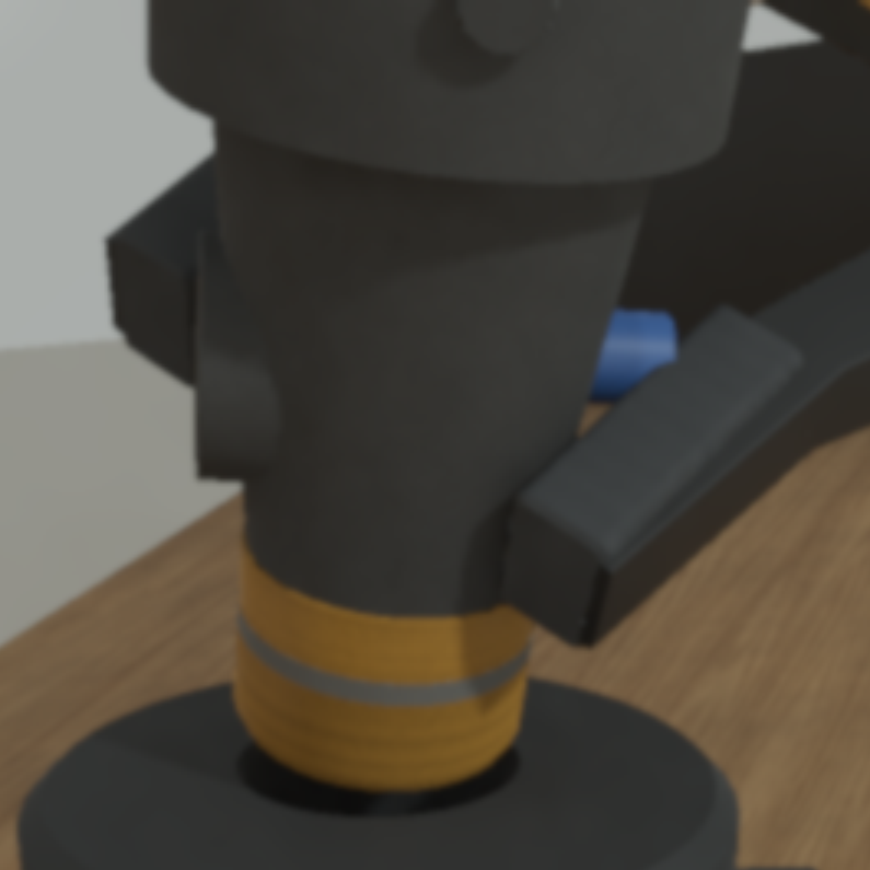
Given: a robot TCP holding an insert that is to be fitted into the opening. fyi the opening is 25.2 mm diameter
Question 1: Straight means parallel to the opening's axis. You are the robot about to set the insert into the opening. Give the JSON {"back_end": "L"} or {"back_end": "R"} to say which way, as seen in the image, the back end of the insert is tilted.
{"back_end": "R"}

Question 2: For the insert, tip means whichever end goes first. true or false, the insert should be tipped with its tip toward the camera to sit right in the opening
true
